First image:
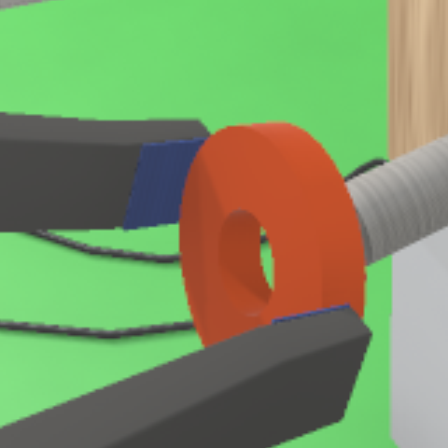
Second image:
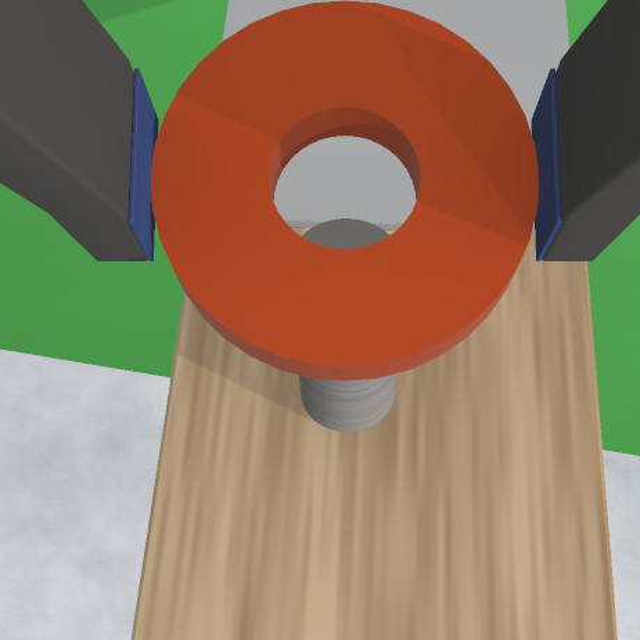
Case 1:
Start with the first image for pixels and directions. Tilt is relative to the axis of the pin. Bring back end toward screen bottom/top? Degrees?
Toward screen bottom, 14°
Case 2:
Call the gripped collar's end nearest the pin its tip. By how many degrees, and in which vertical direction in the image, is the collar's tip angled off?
14° down
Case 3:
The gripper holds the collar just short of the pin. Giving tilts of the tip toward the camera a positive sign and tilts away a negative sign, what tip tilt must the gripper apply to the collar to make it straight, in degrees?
+16°
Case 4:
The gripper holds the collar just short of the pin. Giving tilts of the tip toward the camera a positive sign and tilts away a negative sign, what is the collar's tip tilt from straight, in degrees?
-16°
